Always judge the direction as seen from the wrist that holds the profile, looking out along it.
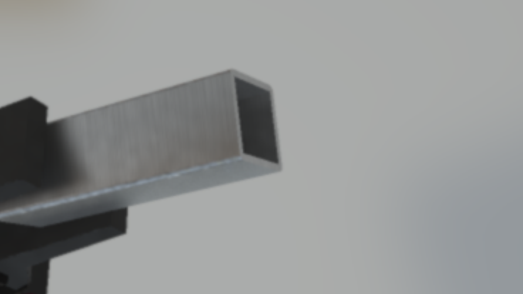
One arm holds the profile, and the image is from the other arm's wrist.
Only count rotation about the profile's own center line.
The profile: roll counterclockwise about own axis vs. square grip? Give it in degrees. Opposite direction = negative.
-16.6
